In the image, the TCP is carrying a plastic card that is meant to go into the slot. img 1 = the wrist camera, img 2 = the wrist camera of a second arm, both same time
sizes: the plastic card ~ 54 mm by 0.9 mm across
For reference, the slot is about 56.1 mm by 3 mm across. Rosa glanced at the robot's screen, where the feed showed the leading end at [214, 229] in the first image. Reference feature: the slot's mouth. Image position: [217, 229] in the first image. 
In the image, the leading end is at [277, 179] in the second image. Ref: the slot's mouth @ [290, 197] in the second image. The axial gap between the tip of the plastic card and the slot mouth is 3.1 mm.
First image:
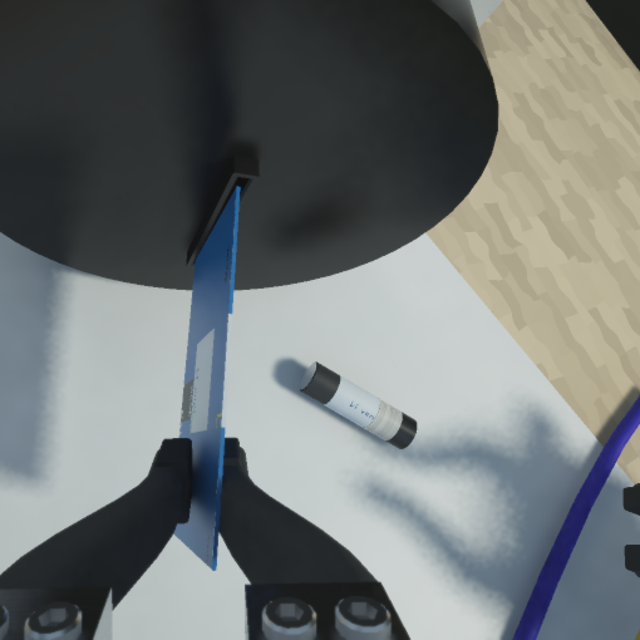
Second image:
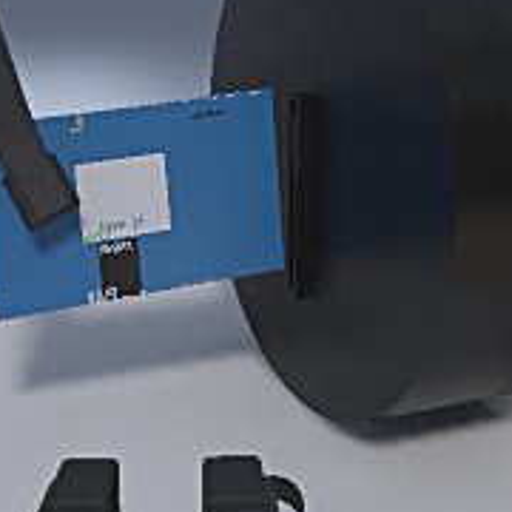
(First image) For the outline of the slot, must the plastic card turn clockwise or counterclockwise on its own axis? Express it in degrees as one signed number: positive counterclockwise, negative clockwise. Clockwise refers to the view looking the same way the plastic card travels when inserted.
-1
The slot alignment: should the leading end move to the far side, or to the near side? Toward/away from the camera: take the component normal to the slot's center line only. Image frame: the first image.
far side
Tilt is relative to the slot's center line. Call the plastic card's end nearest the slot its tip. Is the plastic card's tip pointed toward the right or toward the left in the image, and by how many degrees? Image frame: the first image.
Toward the right, 4°
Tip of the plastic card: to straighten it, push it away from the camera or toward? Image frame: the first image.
Away
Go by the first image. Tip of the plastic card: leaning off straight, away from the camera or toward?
Toward
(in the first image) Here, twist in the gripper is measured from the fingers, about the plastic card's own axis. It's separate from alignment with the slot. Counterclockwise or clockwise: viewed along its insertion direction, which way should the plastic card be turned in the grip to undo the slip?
It should be turned counterclockwise in the grip.
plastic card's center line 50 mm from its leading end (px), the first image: [200, 397]
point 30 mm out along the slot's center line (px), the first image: [218, 319]
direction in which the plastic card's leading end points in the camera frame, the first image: [0.06, -0.94, 0.34]
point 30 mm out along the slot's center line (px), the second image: [194, 206]
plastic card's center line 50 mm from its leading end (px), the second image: [111, 205]
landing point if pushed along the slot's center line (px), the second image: [287, 179]
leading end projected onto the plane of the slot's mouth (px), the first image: [214, 220]
